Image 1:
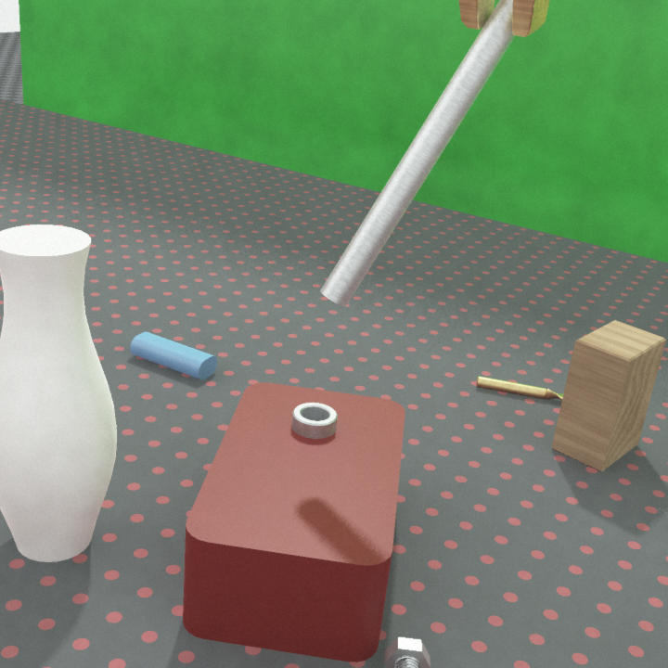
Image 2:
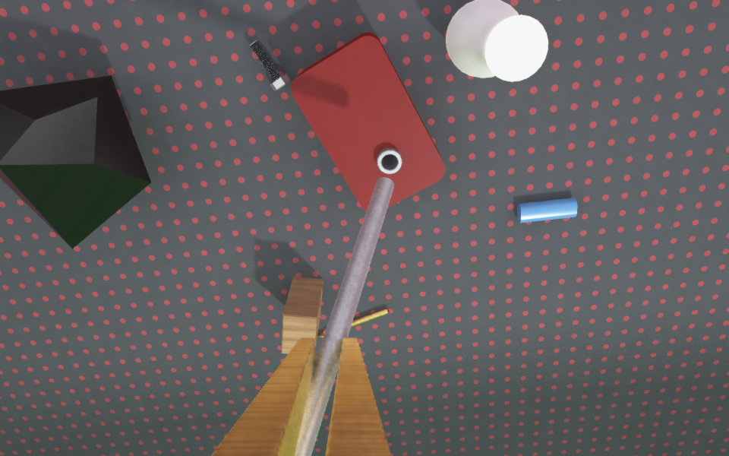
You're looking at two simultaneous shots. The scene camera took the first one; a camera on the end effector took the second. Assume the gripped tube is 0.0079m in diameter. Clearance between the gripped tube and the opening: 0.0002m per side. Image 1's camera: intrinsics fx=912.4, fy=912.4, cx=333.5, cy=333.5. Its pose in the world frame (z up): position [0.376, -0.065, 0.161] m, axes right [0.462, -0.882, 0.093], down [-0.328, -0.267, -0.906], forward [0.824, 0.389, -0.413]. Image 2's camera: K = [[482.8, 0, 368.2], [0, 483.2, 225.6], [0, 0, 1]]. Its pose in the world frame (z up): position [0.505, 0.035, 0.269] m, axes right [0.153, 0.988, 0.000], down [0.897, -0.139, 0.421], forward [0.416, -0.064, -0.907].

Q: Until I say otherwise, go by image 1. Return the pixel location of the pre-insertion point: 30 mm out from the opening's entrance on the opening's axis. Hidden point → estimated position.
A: [324, 316]
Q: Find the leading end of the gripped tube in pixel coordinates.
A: [332, 298]
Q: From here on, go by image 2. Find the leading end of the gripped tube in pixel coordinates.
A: [385, 183]
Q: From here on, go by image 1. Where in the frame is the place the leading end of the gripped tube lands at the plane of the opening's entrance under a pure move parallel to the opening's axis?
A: [320, 419]
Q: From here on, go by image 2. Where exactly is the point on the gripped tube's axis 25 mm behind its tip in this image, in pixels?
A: [371, 226]
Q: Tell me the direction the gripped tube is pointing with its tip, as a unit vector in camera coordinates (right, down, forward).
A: [0.25, -0.74, 0.62]
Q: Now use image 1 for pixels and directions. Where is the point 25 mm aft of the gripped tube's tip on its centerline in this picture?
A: [383, 217]
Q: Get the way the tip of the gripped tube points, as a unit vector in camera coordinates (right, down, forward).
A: [-0.52, 0.83, 0.18]
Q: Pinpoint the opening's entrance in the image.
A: [315, 413]
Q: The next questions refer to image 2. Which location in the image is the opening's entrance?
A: [389, 162]
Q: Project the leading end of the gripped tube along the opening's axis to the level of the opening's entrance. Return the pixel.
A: [383, 159]
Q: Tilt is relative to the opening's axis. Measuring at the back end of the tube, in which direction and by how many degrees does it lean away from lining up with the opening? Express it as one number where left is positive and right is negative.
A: +17°
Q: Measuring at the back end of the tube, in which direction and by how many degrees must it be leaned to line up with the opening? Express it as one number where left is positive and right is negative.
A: -17°
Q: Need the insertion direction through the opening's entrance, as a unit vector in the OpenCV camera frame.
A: [0.00, -0.42, 0.91]
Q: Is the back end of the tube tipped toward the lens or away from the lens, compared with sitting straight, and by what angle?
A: Away from the lens, 23°
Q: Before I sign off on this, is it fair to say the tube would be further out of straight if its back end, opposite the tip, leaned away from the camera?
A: Yes
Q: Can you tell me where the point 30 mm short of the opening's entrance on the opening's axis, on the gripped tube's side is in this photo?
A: [392, 182]
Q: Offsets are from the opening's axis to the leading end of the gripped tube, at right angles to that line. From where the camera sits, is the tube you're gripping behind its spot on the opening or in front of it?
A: In front
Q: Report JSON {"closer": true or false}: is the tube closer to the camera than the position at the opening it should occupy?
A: {"closer": true}
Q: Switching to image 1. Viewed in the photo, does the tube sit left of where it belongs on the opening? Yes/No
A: No
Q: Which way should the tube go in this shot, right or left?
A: It should go left.
